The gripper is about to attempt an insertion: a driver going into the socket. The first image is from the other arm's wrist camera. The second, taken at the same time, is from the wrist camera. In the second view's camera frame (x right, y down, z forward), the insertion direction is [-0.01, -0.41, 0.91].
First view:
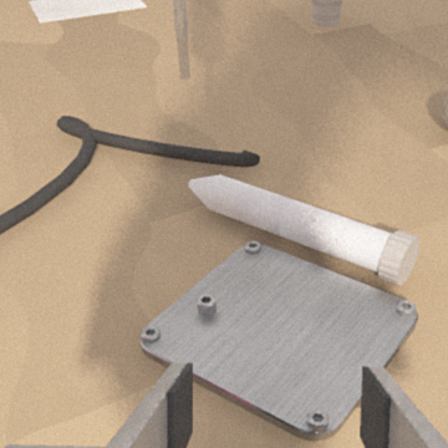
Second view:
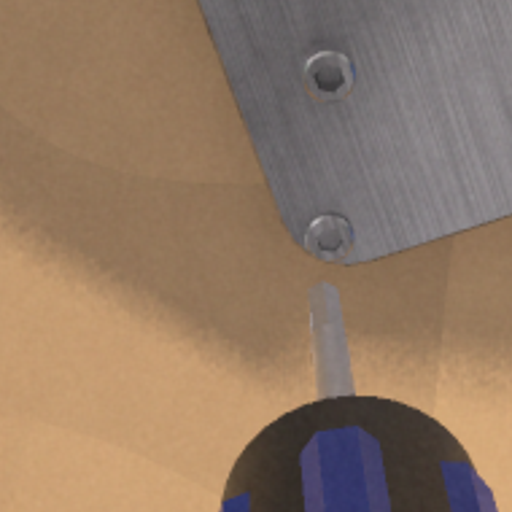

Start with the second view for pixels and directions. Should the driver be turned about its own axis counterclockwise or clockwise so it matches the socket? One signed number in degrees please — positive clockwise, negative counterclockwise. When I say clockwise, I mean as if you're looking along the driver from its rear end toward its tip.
-18
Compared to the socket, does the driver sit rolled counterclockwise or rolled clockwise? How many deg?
clockwise, 18°
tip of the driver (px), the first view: (185, 77)
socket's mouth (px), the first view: (206, 299)
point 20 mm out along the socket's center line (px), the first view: (201, 251)
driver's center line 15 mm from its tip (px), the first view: (180, 16)
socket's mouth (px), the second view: (329, 78)
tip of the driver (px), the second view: (322, 296)
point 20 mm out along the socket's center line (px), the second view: (328, 124)
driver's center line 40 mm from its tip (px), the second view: (351, 506)
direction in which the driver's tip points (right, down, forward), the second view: [-0.07, -0.42, 0.91]
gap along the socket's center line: 74.9 mm
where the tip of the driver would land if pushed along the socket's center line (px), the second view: (327, 74)
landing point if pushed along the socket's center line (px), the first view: (207, 298)
